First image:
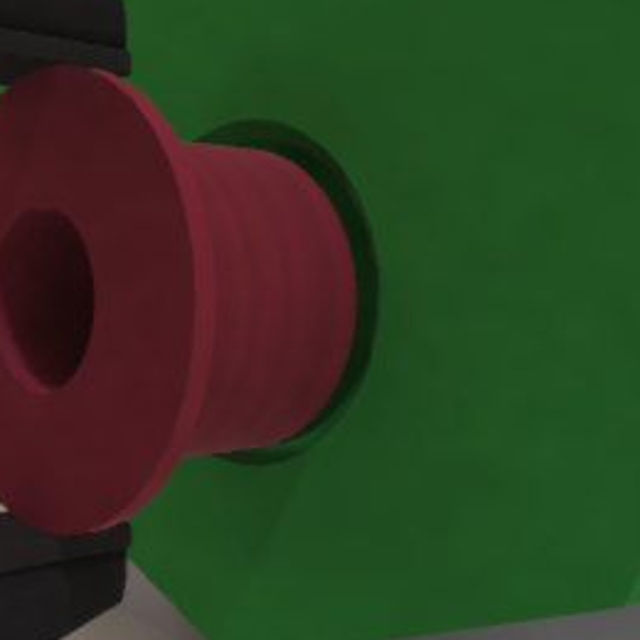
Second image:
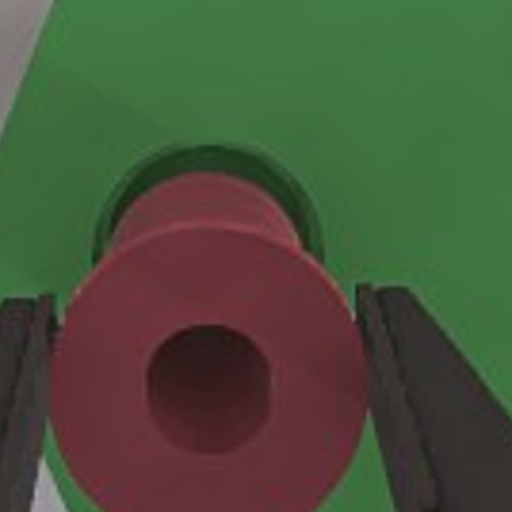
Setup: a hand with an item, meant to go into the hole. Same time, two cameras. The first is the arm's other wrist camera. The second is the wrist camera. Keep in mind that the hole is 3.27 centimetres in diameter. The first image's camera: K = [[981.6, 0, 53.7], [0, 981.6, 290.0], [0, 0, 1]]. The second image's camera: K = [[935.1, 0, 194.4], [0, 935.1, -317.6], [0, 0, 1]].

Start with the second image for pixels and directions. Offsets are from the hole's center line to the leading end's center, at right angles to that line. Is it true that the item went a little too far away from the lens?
Yes
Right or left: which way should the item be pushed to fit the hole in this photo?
It should be pushed to the right.
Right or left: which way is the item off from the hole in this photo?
It's off to the left.
